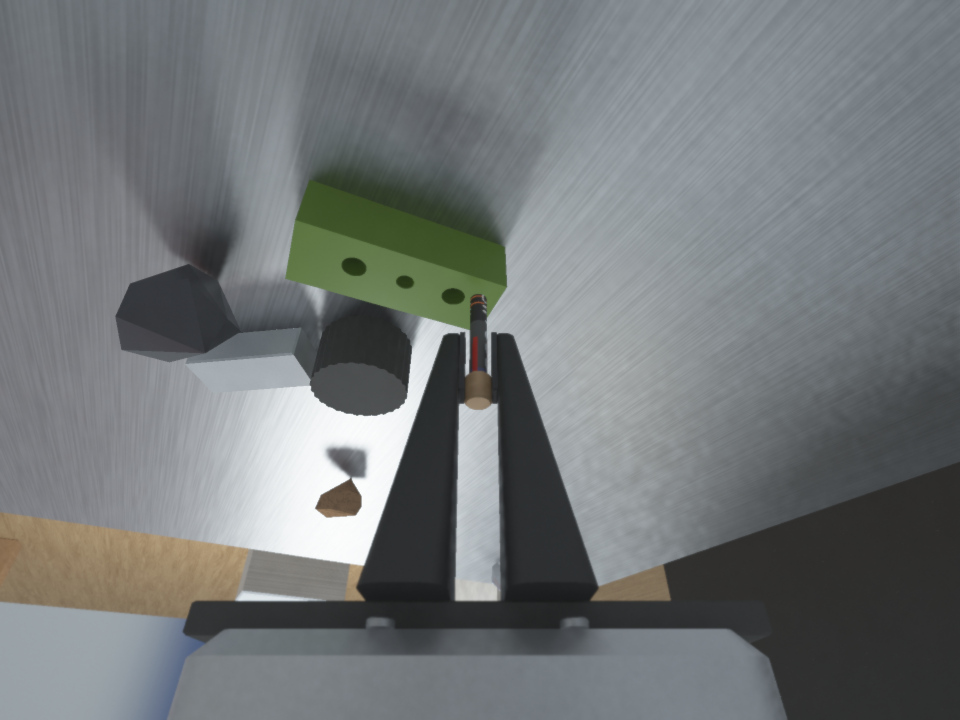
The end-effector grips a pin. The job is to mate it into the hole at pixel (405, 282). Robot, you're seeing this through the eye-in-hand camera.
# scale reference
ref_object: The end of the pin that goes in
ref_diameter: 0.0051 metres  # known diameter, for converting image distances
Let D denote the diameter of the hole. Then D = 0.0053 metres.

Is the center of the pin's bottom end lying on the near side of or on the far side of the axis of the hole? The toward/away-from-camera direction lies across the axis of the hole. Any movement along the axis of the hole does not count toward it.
Far side

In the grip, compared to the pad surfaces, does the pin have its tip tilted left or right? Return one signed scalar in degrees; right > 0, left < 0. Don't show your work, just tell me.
0
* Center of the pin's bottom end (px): [478, 299]
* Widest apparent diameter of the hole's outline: 17 px
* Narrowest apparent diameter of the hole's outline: 12 px
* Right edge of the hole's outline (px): [413, 282]
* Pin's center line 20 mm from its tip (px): [478, 350]
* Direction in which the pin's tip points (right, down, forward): [0.00, -0.79, 0.61]
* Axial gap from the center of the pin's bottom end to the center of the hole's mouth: 4.5 mm
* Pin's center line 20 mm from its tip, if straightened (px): [478, 350]
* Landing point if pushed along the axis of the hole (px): [478, 289]
